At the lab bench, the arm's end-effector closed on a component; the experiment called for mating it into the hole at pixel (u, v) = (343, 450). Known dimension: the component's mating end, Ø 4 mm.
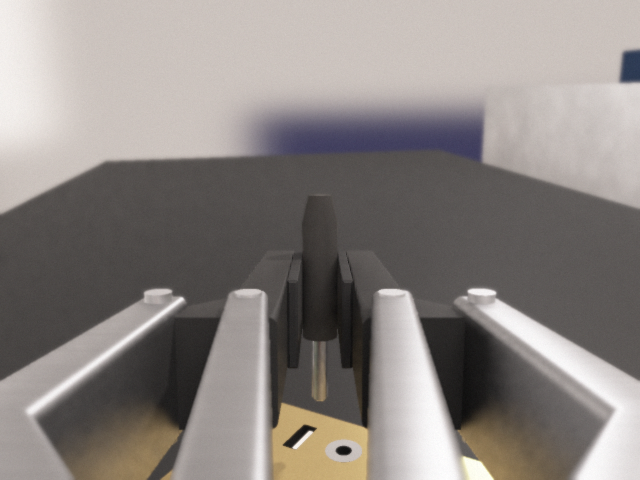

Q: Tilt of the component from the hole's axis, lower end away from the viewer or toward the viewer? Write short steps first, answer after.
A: If it were straight, the component would be seen about 60° from end-on
It's seen about 66° from end-on
Its top leans 66 - 60 = 6° away from the viewer, so its lower end points toward the viewer
Final answer: toward
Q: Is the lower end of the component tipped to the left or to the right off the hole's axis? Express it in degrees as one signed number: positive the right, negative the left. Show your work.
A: Lower end at (319, 399)
50 mm back along its center line: (319, 218)
If it were straight, that would be at (316, 221)
The difference has a component of 3.5 px to the right
At about 3.89 px/mm, that's 3.5 / 3.89 = 0.9 mm
Its top leans asin(0.9 / 50) = 1° that way, so its lower end points to the left
Final answer: -1
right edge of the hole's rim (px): (351, 450)
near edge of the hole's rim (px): (343, 455)
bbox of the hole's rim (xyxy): [335, 445, 351, 455]
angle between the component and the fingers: 90°
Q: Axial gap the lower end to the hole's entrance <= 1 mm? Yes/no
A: no
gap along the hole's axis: 15.6 mm
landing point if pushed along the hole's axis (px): (321, 448)
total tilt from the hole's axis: 6°
